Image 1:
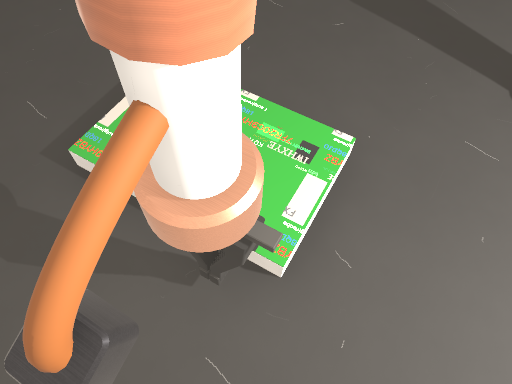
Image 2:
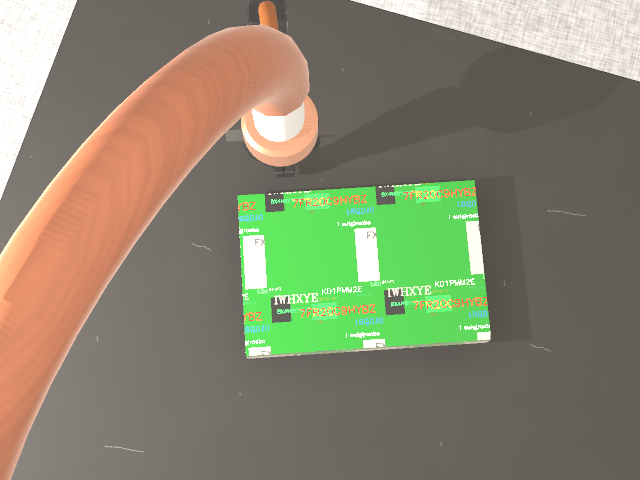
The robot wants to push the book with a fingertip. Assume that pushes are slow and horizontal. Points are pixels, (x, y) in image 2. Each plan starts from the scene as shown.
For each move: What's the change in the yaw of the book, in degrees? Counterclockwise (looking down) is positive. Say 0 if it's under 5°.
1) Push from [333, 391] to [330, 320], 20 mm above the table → -7
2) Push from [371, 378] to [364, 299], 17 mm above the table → 0
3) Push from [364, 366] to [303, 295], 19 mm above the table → -27
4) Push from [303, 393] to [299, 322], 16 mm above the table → -12
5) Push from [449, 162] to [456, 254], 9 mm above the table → -25
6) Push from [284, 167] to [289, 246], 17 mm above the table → 19
